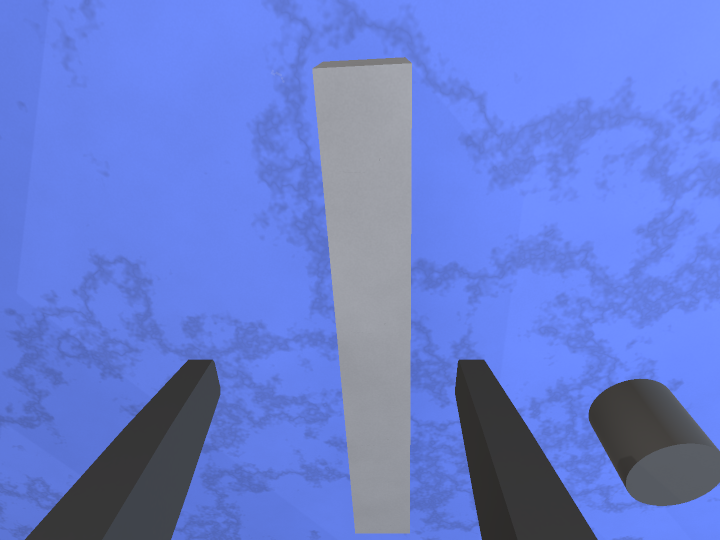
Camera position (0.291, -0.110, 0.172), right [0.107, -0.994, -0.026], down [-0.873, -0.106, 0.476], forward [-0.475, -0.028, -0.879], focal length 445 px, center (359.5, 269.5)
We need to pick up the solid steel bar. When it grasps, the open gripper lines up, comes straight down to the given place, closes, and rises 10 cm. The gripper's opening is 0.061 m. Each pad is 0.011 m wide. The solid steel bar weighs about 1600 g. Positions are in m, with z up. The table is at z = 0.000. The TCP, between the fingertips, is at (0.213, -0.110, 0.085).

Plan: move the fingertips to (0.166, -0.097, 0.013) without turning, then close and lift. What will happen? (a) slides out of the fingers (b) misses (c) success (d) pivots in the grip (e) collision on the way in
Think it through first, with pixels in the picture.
Open fingertips: (242, 343) and (378, 343)
Their height above the table: 0.013 m
Way in: a finger hits the solid steel bar at (391, 361).
Answer: e

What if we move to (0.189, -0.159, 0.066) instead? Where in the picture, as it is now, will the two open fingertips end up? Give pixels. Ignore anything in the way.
(390, 405) and (581, 406)

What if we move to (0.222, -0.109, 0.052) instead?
(245, 281) and (441, 280)
